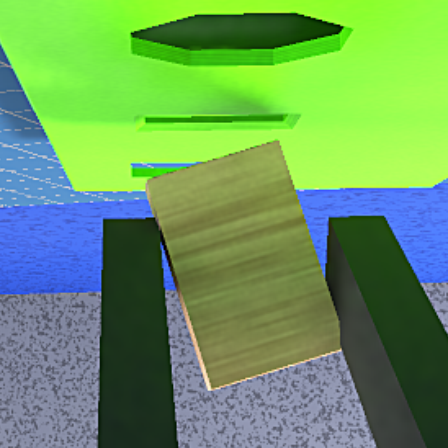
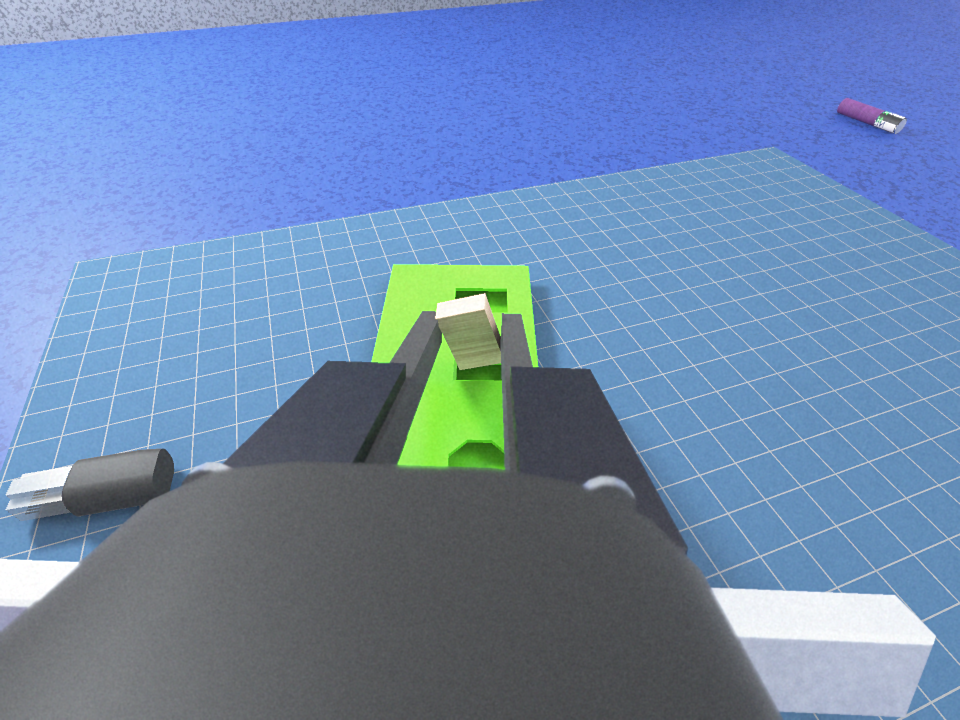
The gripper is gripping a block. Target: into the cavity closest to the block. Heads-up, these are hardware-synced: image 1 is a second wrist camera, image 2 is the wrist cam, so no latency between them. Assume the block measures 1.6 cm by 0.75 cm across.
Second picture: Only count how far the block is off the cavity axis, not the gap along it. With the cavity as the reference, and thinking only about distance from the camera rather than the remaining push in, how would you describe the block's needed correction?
Closer to the camera
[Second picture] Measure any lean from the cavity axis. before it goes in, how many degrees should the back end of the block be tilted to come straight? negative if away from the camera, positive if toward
-2°
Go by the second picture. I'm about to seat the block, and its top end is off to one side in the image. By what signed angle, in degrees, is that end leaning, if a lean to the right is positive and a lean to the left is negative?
-17°
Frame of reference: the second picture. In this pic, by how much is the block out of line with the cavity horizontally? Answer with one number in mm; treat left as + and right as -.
-1 mm
